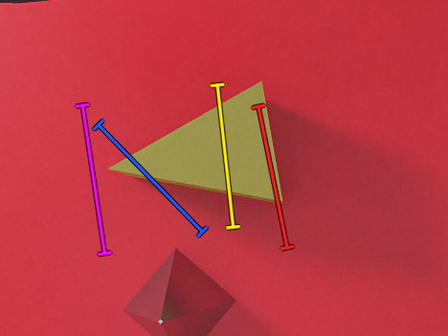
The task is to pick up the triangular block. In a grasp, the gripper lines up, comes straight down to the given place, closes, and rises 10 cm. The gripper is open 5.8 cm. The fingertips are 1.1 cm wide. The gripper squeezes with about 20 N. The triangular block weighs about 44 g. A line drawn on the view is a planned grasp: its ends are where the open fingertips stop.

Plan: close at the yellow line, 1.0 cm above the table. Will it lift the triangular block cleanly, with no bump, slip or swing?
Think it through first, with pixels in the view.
Open fingertips: [217, 85] and [233, 227]
Way in: clear.
The fingers overlap it by 2.6 cm from their tips.
Width at the pads: 3.4 cm
Once gripped, the pads press on it about 20° from head-on.
Weight: about 44 g
Center of mass: [221, 154], 0.1 cm horizontally from the middle of where it's gripped
The pads can hold that.
Answer: Yes.
